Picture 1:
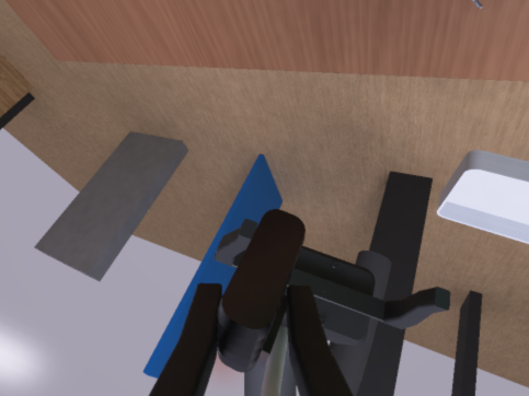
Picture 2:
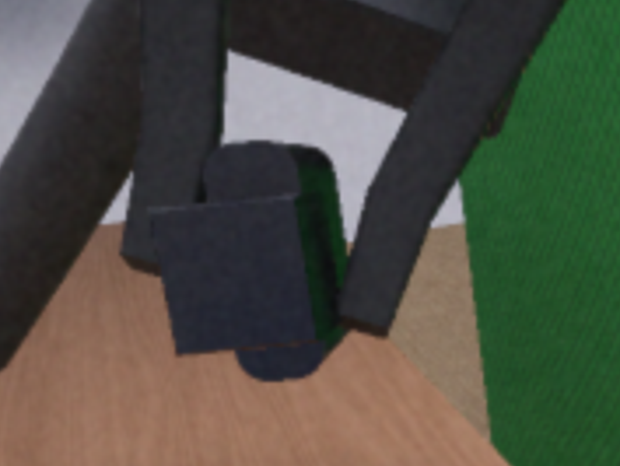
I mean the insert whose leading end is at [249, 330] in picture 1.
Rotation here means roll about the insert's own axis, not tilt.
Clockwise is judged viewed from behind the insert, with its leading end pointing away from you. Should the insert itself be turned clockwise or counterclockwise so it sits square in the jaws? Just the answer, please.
counterclockwise
